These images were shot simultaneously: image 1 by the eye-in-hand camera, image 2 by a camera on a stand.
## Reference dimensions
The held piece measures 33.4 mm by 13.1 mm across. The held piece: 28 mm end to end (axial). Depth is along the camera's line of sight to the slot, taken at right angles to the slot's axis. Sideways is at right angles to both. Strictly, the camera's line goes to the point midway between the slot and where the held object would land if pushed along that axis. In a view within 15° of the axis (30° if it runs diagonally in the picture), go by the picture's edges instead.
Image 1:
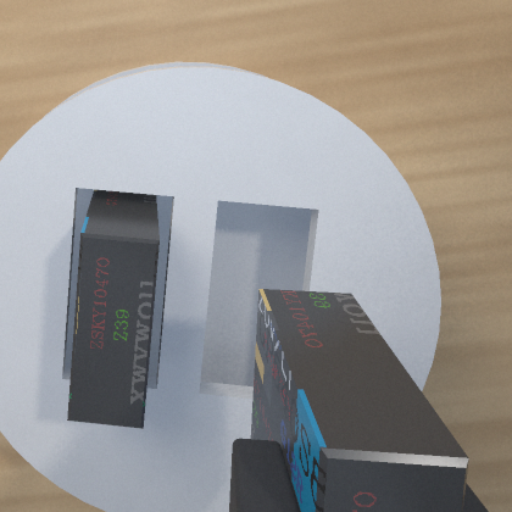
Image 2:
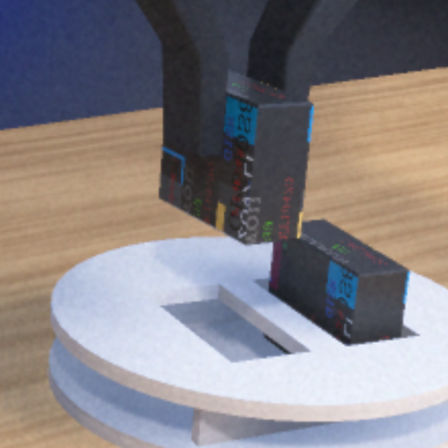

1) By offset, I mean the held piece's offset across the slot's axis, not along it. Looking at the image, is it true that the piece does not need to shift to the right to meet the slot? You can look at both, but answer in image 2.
No
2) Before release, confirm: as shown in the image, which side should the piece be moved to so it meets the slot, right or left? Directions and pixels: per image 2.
Right
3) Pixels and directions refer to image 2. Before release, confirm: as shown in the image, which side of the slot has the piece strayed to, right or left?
Left
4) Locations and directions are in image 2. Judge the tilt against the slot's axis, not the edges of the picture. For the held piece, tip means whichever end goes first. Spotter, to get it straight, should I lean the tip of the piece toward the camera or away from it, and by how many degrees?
Away from the camera, 2.1°
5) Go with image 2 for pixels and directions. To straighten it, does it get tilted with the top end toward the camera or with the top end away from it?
Top toward
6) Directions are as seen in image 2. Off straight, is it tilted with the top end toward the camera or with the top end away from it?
Top away
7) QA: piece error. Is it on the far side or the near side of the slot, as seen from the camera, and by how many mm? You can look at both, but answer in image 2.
Far side, 1 mm
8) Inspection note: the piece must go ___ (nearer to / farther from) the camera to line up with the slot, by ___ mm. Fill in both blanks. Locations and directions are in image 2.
Nearer to, 1 mm
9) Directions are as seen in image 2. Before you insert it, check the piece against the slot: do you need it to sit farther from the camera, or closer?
Closer
